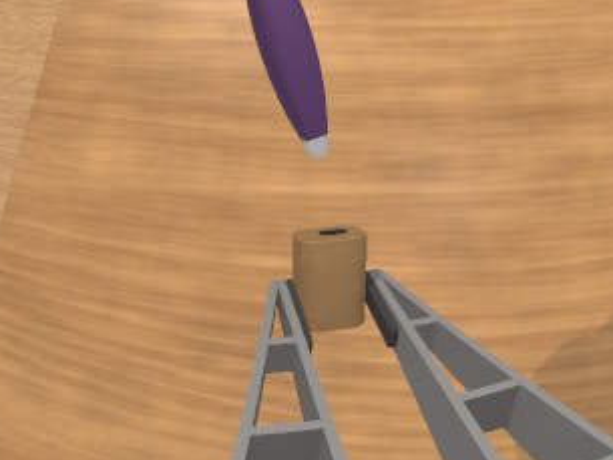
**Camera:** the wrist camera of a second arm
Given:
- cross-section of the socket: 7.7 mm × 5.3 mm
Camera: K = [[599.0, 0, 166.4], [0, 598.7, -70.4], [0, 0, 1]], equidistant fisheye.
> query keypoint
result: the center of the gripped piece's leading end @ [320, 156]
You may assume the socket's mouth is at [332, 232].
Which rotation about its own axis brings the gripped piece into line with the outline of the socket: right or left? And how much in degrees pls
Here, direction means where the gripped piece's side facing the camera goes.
Unclear from this view: probably between 42° left and 6° left. I'd look again from closer, or from another side.
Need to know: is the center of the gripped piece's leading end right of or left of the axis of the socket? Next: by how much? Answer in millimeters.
3.2 mm left
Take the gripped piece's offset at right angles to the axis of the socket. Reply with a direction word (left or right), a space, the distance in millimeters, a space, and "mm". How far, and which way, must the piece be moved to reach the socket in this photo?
right 3.2 mm
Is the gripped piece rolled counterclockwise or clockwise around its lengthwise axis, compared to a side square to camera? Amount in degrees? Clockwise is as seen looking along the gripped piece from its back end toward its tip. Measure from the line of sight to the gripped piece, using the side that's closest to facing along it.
Hard to tell from this view: somewhere between 3° clockwise and 33° counterclockwise. A closer look or another angle would help.
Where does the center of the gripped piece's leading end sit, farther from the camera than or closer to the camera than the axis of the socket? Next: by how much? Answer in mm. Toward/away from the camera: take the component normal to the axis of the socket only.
Can't tell exactly from this view: probably between 5.0 mm closer and 5.0 mm farther. A closer look or another angle would help.
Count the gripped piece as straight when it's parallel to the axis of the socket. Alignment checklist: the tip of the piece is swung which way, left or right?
right
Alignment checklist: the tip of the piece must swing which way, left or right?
left
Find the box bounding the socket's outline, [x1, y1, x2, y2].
[318, 229, 347, 235]
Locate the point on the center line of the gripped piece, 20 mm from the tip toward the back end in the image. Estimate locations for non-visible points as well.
[298, 83]
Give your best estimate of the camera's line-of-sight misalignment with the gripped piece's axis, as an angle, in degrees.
80
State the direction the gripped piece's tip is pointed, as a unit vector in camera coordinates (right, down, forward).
[0.28, 0.92, -0.26]
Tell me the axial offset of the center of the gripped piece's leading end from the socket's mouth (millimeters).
20.7
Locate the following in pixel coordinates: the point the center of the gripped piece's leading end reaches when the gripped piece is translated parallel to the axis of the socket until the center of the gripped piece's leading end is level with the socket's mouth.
[320, 232]
